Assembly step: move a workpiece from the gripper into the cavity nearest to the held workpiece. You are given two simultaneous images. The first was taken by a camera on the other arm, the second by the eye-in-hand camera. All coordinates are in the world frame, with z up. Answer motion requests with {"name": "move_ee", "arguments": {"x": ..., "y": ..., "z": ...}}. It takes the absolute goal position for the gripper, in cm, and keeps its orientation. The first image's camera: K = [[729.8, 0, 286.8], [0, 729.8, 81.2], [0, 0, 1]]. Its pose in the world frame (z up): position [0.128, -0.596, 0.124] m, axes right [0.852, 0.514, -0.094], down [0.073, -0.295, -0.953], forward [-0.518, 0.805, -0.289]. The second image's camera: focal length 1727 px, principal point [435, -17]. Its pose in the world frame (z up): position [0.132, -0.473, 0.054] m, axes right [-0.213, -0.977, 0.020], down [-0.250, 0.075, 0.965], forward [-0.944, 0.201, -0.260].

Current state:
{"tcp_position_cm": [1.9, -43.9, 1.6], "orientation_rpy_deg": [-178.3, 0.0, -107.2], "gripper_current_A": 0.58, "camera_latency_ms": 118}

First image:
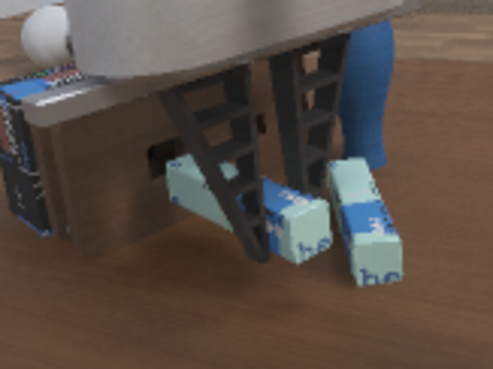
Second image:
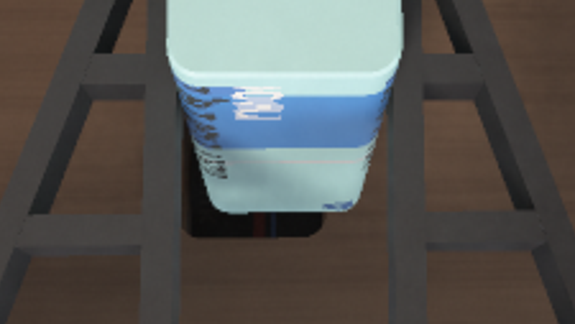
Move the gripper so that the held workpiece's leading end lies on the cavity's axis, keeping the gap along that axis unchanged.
{"name": "move_ee", "arguments": {"x": 2.0, "y": -43.6, "z": 1.6}}

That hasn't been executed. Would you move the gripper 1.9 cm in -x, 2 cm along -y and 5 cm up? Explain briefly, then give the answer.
Now at [1.9, -43.9, 1.6]
Move by [-1.9, -2.0, 5.0]
x: 1.9 - 1.9 = 0.0
y: -43.9 - 2.0 = -45.9
z: 1.6 + 5.0 = 6.6
Final answer: {"name": "move_ee", "arguments": {"x": 0.0, "y": -45.9, "z": 6.6}}

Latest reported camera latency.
118 ms
